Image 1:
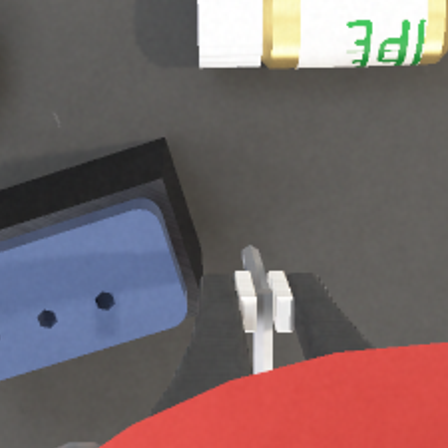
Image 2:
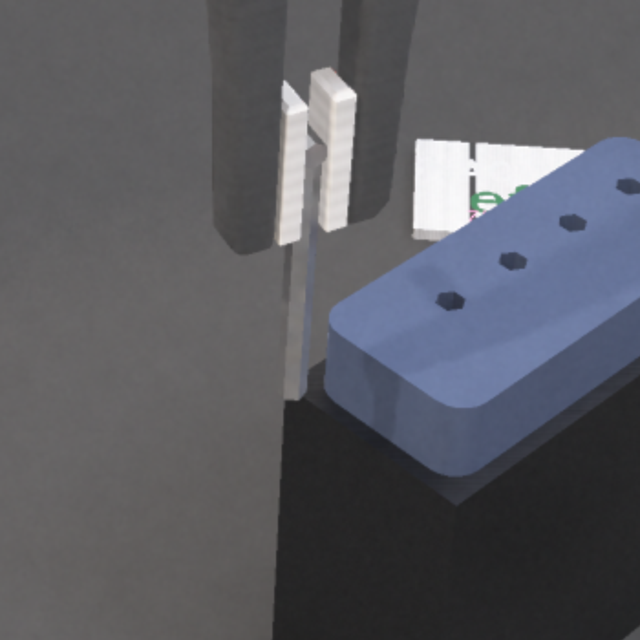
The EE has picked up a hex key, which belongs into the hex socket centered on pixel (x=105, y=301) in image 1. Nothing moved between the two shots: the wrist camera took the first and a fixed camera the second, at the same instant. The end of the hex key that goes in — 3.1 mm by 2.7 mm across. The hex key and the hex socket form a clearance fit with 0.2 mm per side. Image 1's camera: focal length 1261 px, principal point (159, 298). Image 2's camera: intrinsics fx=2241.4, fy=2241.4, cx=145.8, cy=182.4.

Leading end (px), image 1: (250, 253)
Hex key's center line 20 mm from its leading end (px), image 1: (257, 282)
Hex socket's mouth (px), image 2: (450, 301)
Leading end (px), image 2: (291, 392)
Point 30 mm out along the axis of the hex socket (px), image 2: (474, 77)
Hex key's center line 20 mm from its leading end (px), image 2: (300, 243)
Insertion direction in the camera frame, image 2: [0.00, 0.80, 0.60]
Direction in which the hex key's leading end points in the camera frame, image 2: [-0.01, 0.79, 0.62]
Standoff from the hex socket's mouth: 3 mm
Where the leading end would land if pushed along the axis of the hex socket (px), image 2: (290, 413)
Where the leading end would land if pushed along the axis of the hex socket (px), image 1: (249, 249)
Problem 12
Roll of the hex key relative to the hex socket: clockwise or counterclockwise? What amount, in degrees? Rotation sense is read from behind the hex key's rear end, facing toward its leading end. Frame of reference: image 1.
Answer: 17 degrees clockwise
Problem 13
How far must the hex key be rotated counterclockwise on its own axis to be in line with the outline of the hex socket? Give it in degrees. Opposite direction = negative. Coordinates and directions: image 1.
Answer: +17
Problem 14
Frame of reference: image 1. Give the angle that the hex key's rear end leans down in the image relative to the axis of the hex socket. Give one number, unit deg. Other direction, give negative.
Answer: -1
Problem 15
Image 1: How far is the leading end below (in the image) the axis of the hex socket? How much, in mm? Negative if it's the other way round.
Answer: -9
